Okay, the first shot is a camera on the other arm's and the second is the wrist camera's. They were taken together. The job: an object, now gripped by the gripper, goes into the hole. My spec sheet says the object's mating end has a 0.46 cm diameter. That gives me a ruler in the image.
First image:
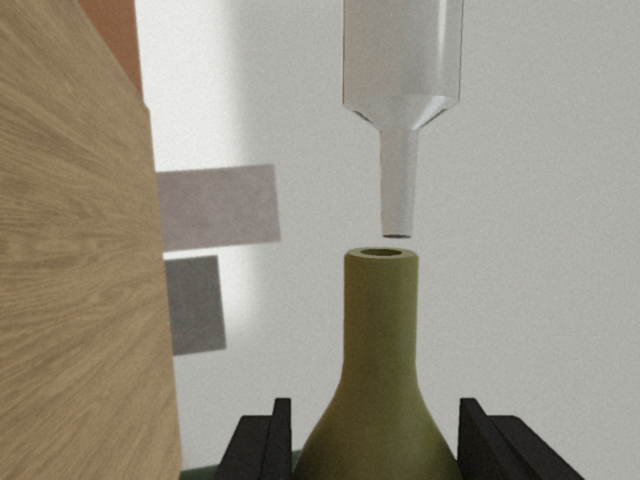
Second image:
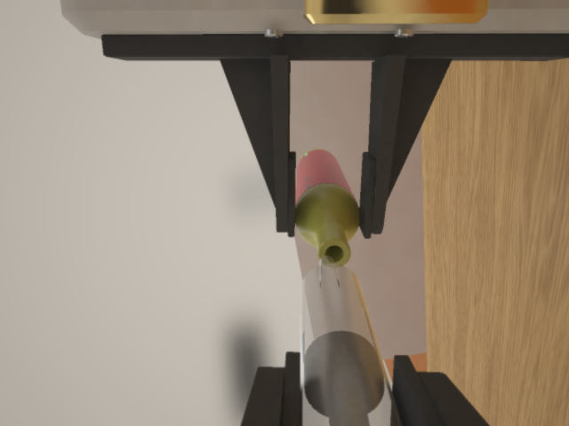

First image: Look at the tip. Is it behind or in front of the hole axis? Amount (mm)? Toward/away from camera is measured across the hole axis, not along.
Behind, 2.0 mm
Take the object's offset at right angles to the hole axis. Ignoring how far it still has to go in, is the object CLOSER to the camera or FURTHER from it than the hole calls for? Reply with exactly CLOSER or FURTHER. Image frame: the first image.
FURTHER
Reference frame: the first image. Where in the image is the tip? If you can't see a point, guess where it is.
(396, 236)
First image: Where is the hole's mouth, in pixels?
(381, 252)
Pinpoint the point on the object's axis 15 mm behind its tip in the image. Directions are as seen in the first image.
(399, 110)
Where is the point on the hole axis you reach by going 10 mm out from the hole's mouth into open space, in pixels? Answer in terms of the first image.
(382, 166)
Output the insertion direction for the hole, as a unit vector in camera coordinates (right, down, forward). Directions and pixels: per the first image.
[0.00, 0.99, 0.13]
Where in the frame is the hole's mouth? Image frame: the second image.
(334, 254)
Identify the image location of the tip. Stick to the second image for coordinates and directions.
(326, 262)
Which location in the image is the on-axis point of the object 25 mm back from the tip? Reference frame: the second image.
(333, 313)
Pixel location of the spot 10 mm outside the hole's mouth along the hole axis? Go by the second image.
(337, 270)
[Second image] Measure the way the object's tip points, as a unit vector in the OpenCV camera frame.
[0.04, -0.29, 0.96]
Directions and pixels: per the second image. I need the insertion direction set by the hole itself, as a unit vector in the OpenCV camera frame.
[0.04, -0.29, 0.96]
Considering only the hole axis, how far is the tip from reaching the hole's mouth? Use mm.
1.6 mm
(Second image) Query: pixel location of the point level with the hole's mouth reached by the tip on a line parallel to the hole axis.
(326, 259)
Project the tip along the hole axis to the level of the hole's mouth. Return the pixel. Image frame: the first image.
(396, 249)
